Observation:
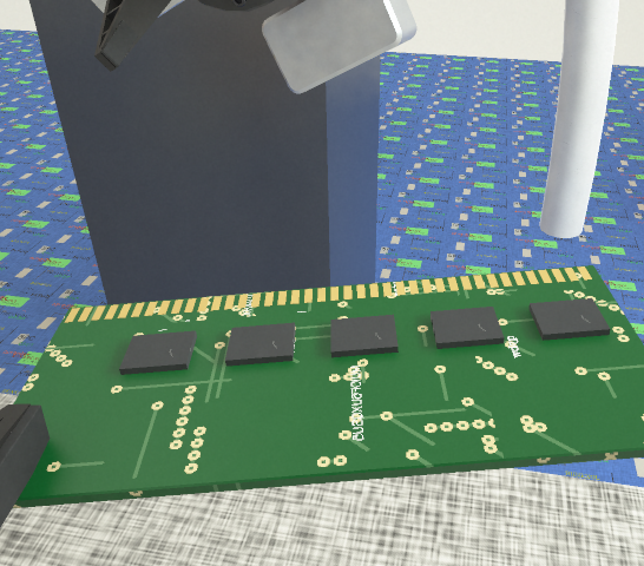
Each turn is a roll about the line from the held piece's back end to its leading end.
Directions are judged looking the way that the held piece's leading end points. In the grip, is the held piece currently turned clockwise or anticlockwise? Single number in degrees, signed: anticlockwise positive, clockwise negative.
5
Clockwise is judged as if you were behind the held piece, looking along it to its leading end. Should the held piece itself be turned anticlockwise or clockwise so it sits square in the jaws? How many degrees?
Clockwise, 5 degrees
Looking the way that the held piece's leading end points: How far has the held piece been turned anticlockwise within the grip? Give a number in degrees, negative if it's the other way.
5
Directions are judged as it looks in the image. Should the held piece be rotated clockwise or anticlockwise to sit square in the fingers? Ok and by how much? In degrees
Clockwise, 5 degrees
